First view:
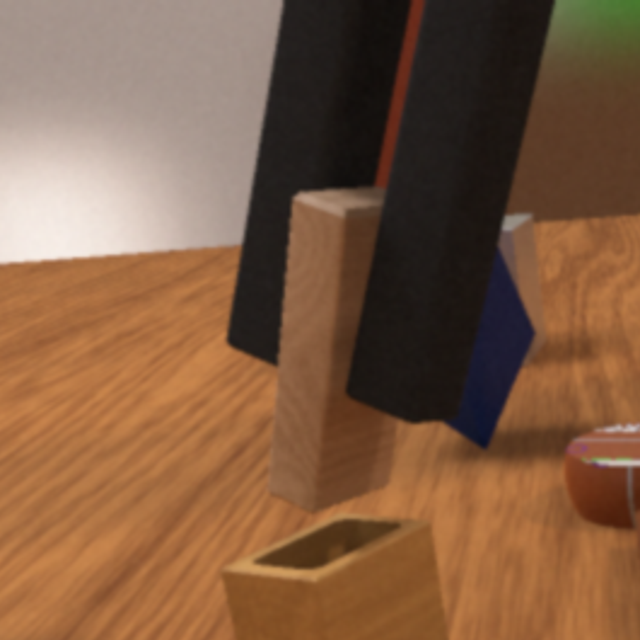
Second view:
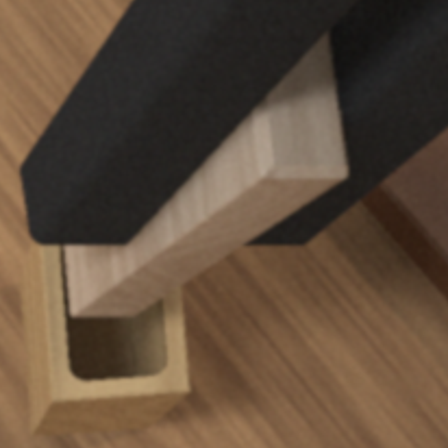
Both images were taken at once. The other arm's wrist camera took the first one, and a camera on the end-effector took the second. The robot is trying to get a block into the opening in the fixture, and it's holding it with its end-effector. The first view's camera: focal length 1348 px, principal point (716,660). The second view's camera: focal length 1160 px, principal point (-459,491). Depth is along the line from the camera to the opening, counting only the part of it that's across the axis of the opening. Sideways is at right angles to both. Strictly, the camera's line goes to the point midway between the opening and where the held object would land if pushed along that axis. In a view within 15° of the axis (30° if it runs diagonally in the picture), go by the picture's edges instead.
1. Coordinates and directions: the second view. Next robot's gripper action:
Tilt the block's top 14° left and 12° toward the camera, pivoting on its bottom. Shift the block 5.3 mm right and 3.3 mm toward the camera. Then guide it straight in.
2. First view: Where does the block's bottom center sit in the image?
(329,492)
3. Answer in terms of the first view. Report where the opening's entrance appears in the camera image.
(329,543)
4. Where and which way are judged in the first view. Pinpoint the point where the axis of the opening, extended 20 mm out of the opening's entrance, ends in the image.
(305,415)
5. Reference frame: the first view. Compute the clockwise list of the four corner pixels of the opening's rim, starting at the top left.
(245,563), (342,517), (407,523), (314,571)
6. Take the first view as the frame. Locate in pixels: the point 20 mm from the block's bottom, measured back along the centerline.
(343,371)
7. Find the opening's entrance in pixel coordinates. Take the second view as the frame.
(112,303)
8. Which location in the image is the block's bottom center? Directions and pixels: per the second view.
(94,256)
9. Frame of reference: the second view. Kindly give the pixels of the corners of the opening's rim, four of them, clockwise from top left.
(58,235), (155,224), (169,375), (69,382)
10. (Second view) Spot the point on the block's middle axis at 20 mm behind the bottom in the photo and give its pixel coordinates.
(168,196)
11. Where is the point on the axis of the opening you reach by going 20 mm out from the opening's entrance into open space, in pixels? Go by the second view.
(137,262)
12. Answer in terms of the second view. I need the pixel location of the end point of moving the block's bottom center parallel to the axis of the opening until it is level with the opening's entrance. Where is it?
(87,270)
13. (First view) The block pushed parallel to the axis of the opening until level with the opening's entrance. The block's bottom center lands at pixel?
(336,530)
